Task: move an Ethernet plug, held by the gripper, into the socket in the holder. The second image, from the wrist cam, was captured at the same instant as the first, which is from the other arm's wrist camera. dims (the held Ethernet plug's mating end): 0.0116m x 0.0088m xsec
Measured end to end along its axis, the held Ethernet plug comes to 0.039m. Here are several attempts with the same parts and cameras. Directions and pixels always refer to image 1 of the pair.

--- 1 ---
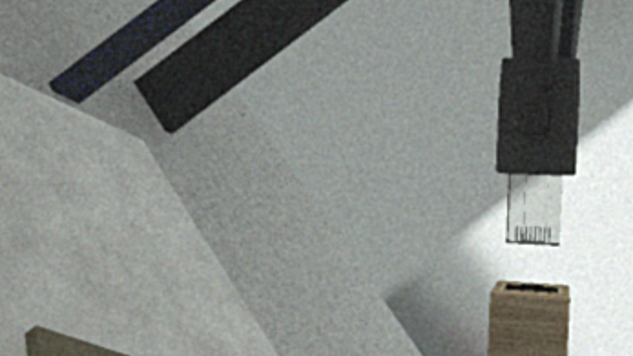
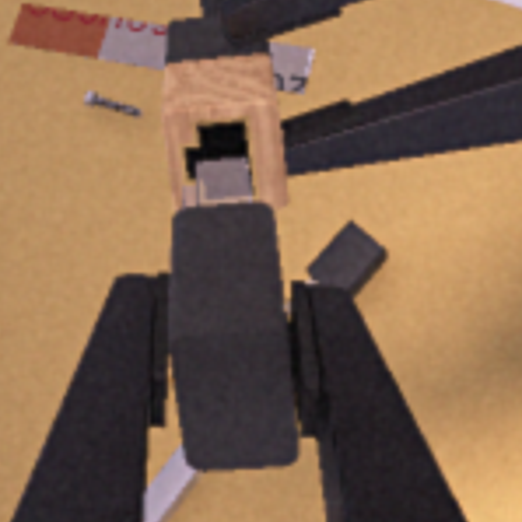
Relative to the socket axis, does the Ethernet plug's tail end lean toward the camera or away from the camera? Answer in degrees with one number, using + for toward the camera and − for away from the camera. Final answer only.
-0.1

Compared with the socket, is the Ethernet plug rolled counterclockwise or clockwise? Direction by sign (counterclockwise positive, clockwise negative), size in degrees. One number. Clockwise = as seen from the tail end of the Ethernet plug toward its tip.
0.0
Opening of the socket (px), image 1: (531, 288)
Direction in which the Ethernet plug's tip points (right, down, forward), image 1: [-0.04, 1.00, 0.06]

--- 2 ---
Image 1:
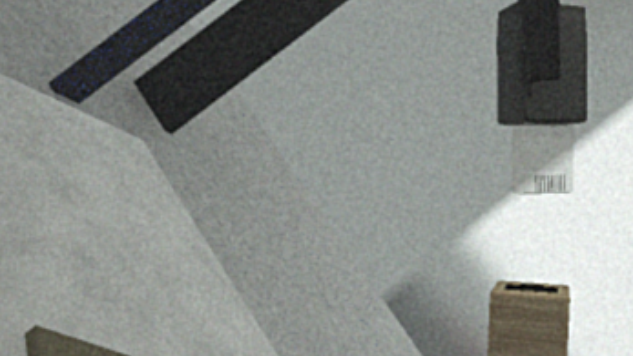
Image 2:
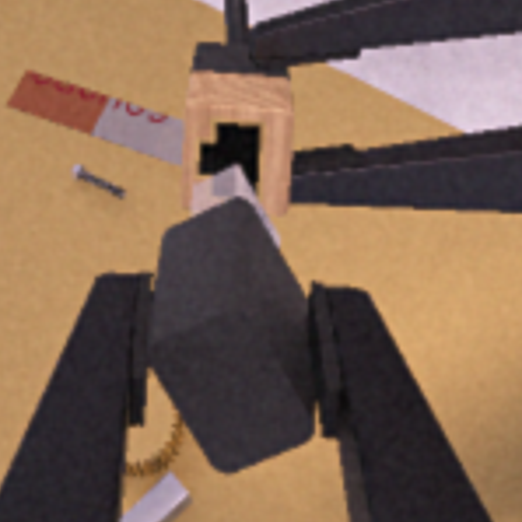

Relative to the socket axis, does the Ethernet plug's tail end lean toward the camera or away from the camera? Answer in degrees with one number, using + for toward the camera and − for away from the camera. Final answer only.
0.0

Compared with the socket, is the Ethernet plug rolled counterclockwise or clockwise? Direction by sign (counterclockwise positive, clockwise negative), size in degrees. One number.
31.8
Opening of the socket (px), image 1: (531, 288)
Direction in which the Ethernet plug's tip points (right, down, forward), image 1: [0.01, 1.00, 0.05]
